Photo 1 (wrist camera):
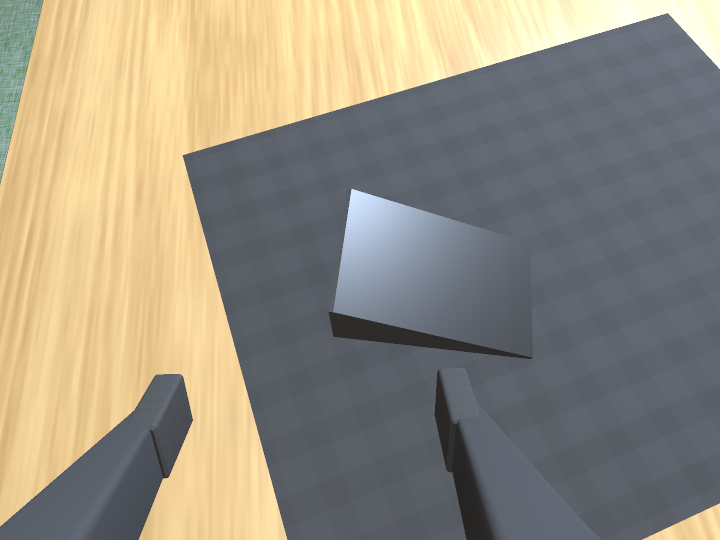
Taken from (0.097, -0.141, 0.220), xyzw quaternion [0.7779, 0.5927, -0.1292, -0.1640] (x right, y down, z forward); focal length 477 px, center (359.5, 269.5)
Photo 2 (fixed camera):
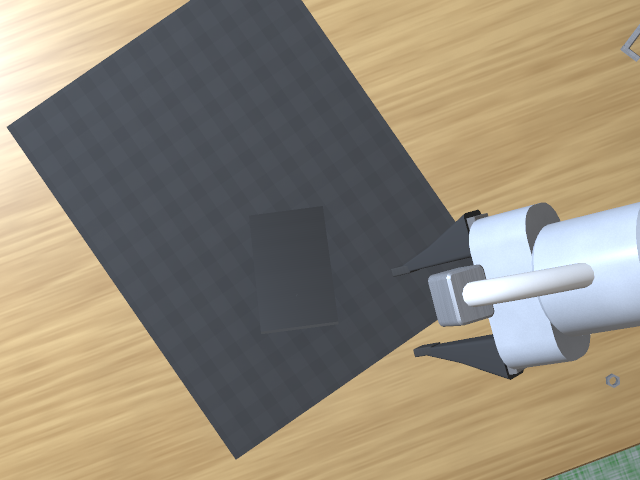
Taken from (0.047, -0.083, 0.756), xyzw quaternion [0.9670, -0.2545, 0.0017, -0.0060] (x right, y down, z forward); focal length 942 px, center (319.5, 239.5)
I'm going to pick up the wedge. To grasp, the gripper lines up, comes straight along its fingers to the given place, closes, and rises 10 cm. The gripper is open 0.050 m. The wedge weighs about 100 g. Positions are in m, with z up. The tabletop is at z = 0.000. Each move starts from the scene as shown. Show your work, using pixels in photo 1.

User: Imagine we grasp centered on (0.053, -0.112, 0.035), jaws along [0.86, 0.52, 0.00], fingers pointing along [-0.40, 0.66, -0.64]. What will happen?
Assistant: Open fingertips: (358, 305) and (453, 390)
Their height above the table: 0.035 m
Way in: a finger hits the wedge at (334, 311).
Answer: A finger hits the wedge on the way in.

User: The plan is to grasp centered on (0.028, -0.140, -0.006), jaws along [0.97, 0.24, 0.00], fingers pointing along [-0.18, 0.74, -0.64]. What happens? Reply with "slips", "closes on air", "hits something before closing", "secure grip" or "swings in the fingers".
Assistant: Open fingertips: (305, 291) and (352, 378)
Their height above the table: -0.006 m
Way in: a finger hits the table at (270, 294).
Answer: hits something before closing
